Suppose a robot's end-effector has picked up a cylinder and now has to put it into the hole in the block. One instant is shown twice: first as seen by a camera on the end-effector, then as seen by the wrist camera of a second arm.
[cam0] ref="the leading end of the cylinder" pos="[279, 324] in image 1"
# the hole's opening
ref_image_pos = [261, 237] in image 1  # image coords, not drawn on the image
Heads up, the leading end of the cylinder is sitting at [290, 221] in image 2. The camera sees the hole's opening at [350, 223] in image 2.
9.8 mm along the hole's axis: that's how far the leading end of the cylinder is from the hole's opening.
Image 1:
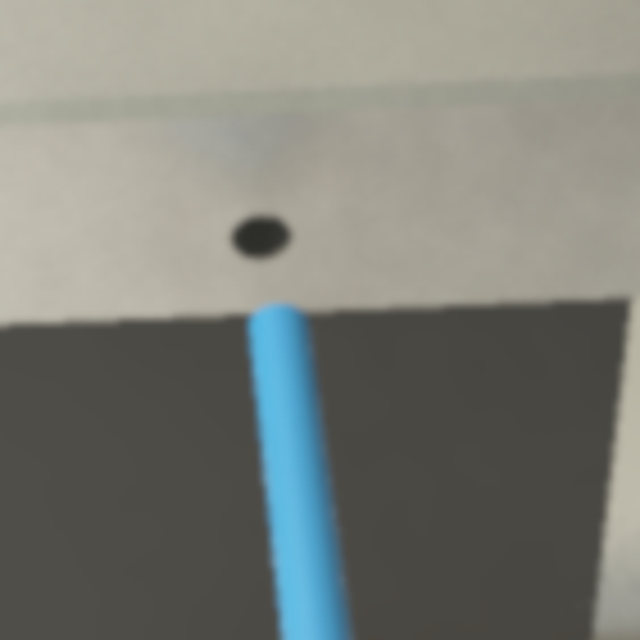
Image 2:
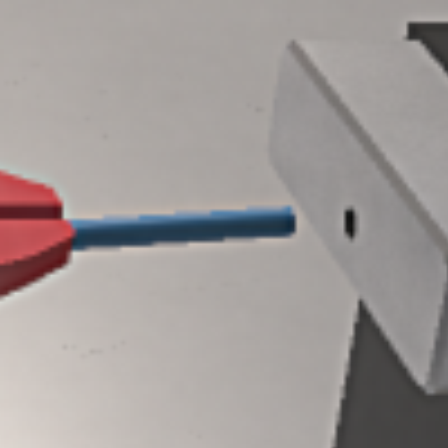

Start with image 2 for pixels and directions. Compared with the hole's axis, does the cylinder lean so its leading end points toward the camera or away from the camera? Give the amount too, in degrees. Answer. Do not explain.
toward, 2°

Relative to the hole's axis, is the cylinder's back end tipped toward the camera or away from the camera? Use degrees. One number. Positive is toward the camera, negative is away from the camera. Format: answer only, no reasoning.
-2
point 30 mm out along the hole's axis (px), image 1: [305, 562]
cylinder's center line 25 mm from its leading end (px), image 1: [316, 628]
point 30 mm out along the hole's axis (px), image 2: [160, 228]
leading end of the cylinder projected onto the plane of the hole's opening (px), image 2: [352, 219]
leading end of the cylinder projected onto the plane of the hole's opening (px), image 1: [266, 229]
